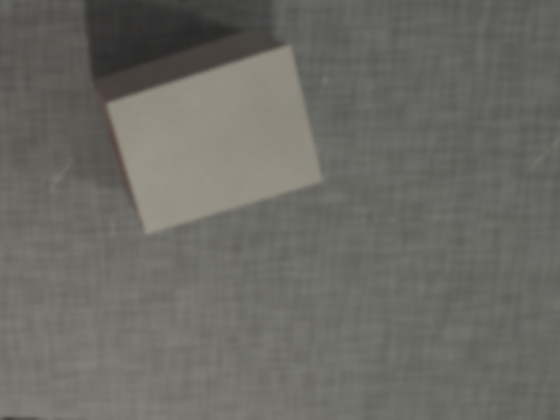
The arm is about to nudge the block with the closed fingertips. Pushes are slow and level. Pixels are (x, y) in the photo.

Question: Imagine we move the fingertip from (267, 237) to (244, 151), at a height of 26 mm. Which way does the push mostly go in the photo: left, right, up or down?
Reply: up

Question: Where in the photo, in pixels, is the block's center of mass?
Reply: (198, 127)

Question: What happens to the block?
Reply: It slides, and turns counterclockwise by about 20° (seen from above).
